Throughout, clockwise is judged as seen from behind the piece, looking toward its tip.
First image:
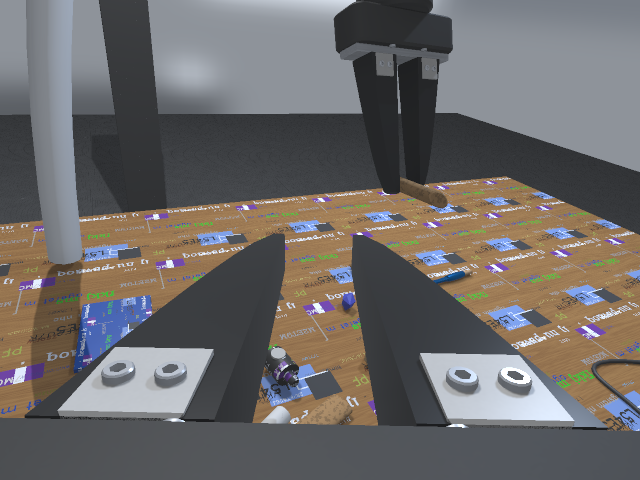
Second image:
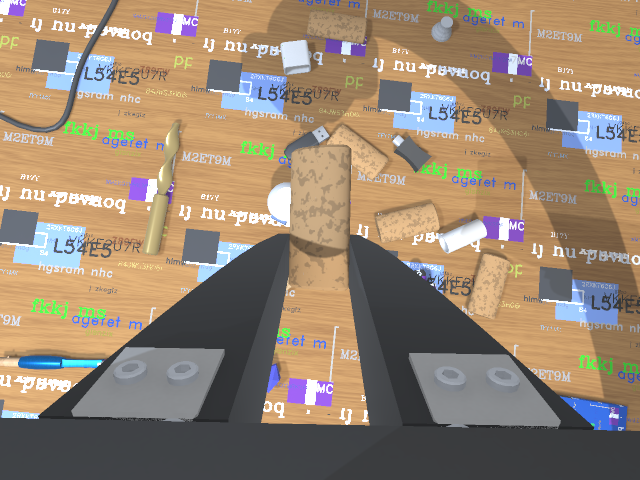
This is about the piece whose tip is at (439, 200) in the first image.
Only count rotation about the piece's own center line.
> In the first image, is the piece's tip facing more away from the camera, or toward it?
Toward
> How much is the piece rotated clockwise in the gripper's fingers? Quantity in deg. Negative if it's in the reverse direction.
-28
